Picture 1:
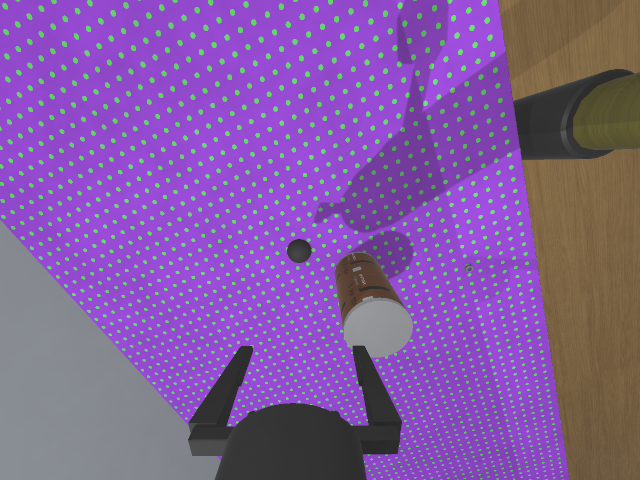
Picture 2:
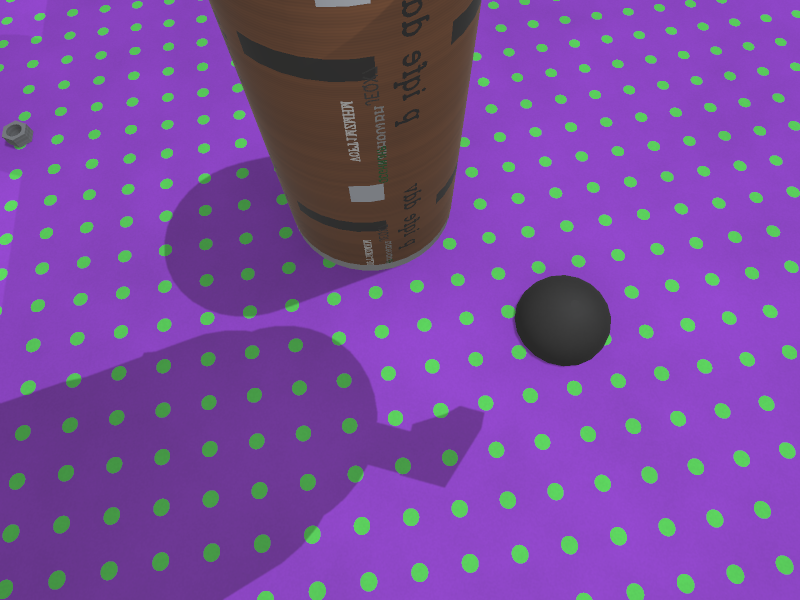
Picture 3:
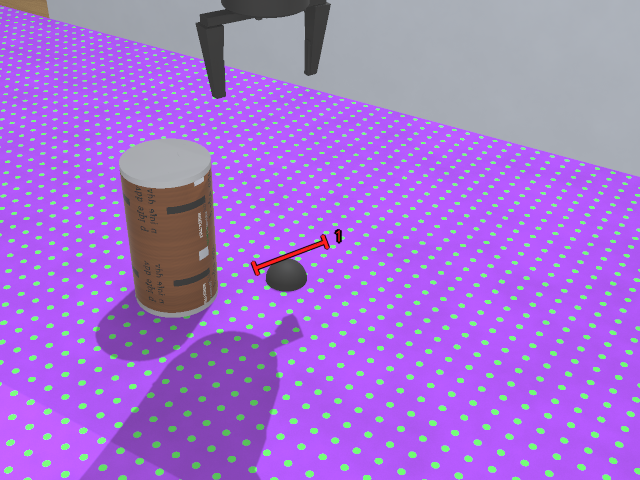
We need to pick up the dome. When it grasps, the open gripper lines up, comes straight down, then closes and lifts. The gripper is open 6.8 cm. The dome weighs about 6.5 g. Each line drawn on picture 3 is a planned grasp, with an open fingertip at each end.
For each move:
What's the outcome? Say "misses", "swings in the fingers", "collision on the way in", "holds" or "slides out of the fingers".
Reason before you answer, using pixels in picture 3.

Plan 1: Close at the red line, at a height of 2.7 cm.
Open fingertips: (255, 268) and (325, 241)
Way in: clear.
Between the pads: nothing. They close 0.9 cm short of it.
Answer: misses
